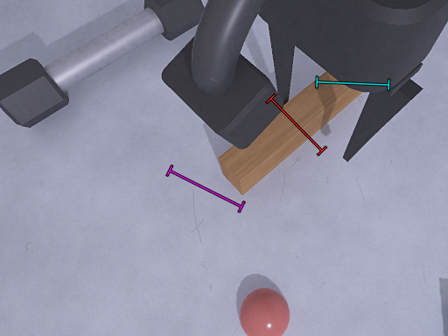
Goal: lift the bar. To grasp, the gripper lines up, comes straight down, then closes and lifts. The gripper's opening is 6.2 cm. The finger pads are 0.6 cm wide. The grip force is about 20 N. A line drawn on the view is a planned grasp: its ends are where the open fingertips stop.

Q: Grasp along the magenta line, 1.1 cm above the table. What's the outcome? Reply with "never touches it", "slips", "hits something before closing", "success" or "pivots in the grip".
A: never touches it
